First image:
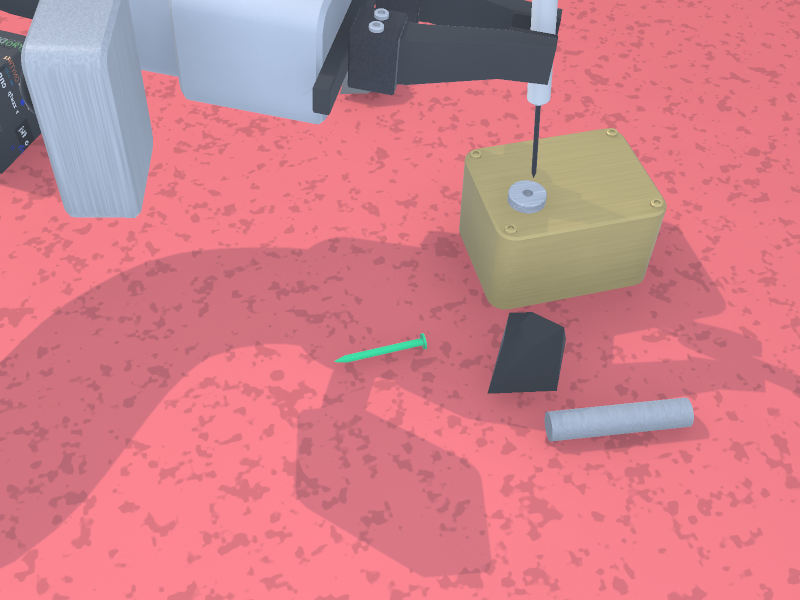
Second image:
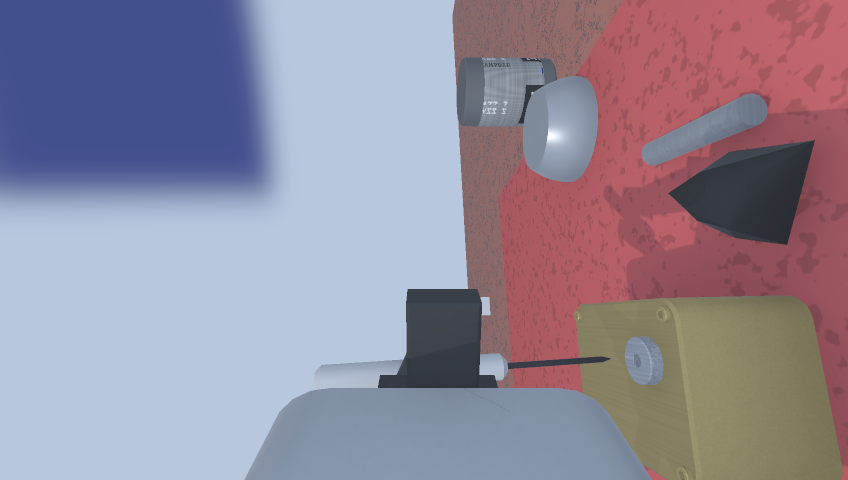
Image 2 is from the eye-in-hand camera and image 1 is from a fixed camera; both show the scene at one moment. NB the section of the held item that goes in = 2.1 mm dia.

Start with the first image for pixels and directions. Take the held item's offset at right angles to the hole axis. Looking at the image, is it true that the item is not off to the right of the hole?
No

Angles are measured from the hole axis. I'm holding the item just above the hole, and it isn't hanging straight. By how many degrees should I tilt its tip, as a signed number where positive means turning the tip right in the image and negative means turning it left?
-4°

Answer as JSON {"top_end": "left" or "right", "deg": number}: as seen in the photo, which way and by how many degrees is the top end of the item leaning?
{"top_end": "left", "deg": 4}
